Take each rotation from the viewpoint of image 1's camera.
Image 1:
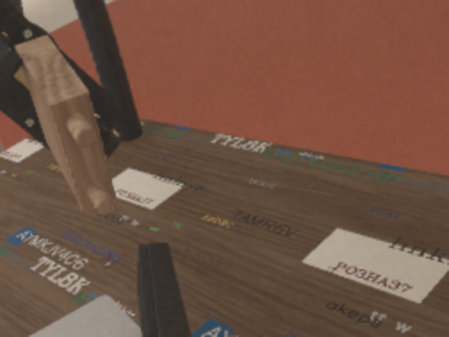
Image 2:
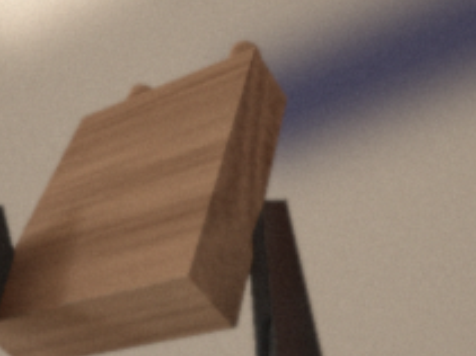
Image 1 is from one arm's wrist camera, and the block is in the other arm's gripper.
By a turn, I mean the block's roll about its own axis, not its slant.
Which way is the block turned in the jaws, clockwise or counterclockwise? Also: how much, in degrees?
Clockwise, 31°
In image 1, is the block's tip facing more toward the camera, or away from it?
Toward
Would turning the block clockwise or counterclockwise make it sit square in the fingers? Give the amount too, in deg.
Counterclockwise, 31°
